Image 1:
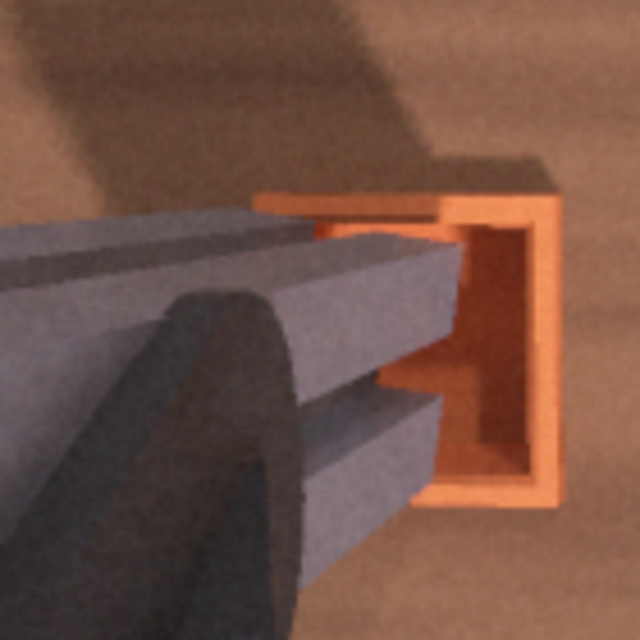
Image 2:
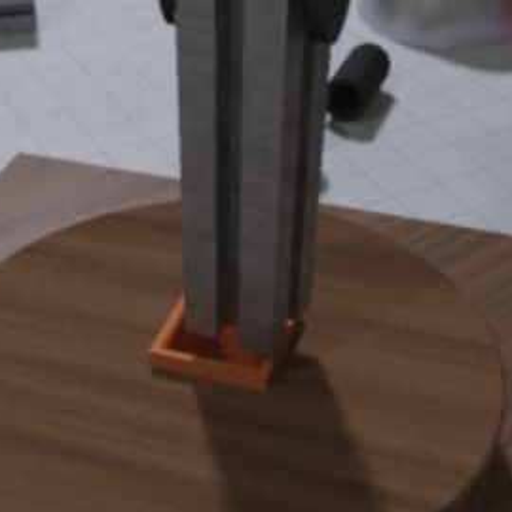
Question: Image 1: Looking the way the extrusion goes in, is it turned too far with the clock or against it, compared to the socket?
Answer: With it
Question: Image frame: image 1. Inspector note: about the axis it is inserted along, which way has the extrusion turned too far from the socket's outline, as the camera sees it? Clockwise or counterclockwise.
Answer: clockwise
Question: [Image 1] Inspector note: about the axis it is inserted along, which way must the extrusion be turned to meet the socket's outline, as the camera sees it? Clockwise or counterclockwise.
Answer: counterclockwise
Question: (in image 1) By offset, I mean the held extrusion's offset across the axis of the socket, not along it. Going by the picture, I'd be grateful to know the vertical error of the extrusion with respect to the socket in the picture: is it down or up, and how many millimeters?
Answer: Up, 1 mm
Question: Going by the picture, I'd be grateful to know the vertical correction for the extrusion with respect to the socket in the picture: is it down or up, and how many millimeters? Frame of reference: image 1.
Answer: Down, 1 mm
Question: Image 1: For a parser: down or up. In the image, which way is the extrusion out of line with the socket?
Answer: up
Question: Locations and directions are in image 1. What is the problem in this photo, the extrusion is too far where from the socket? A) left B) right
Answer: A
